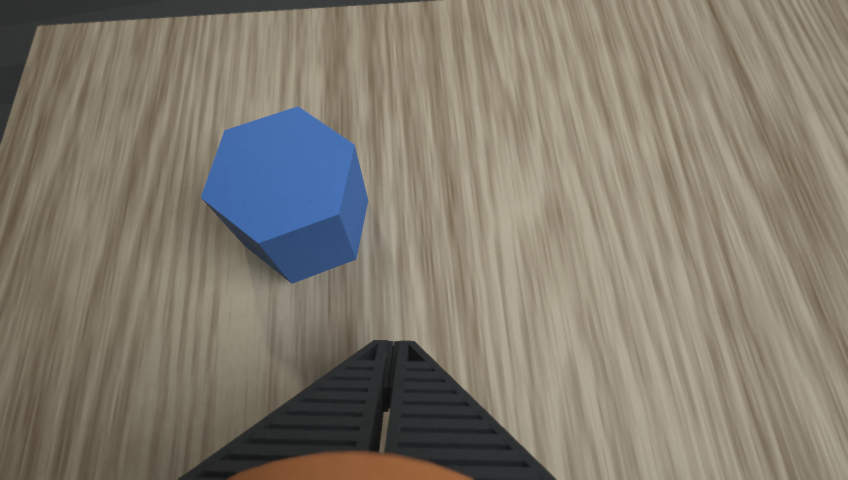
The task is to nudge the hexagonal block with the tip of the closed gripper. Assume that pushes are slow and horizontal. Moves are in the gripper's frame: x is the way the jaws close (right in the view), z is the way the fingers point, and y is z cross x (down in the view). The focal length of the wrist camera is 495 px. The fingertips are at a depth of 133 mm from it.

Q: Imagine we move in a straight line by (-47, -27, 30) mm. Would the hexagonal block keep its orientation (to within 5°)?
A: No
